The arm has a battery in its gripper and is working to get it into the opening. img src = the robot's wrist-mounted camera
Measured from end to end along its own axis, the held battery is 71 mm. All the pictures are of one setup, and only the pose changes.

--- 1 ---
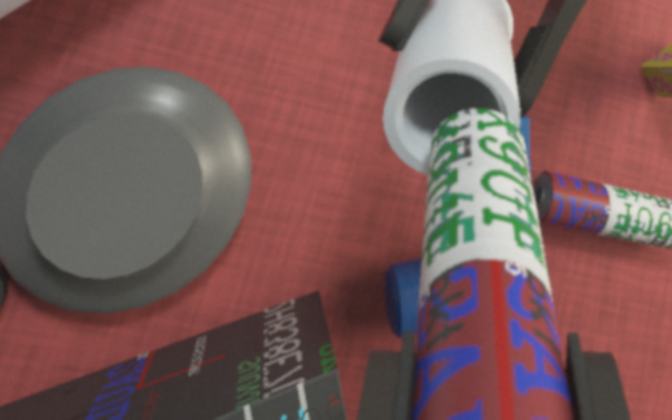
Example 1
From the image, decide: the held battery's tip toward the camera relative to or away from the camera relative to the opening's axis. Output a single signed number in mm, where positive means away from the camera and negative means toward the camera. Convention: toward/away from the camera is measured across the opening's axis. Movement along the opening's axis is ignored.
6.9
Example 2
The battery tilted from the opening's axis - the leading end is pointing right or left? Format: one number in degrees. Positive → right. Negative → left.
-1.6
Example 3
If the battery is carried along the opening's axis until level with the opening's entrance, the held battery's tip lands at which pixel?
(477, 148)
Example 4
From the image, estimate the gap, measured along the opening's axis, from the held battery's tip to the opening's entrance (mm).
0.4

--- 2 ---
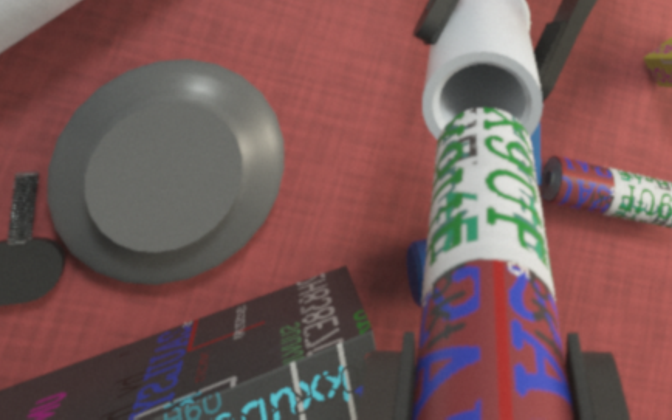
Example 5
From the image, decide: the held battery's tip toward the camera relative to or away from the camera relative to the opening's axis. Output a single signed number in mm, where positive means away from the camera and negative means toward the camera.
0.0
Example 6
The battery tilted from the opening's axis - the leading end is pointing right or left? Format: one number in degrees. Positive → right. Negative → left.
0.0
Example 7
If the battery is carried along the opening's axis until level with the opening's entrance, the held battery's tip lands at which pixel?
(482, 105)
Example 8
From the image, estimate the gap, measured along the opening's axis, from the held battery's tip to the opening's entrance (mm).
17.6

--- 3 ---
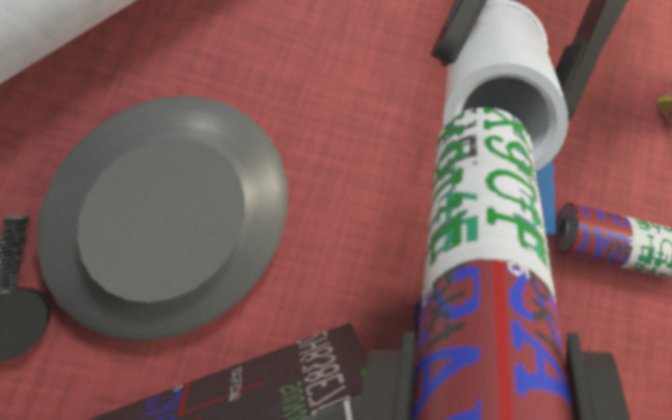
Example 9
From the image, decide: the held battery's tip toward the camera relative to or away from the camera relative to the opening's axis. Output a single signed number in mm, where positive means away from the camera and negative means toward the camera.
0.0
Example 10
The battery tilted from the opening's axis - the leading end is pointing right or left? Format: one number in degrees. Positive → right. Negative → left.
1.0
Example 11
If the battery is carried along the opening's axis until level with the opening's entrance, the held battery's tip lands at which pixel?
(482, 124)
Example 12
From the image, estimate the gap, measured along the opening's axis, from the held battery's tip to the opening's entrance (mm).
11.5

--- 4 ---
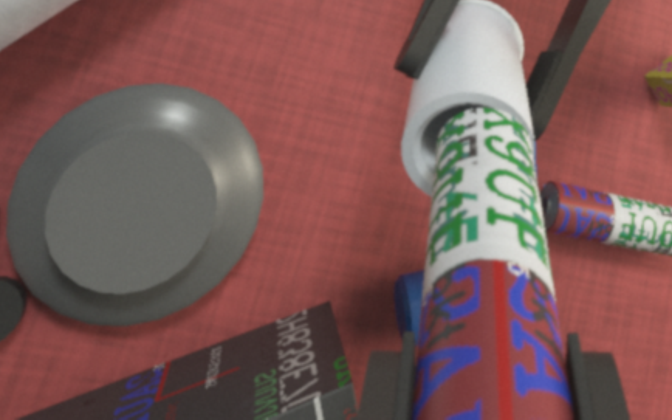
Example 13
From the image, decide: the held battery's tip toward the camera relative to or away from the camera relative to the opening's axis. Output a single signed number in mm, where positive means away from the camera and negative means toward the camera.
-1.7
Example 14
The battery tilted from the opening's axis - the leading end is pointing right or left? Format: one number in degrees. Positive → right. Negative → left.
0.0
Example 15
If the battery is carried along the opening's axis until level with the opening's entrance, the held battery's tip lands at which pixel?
(483, 144)
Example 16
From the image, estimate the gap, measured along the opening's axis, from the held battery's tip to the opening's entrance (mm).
1.7
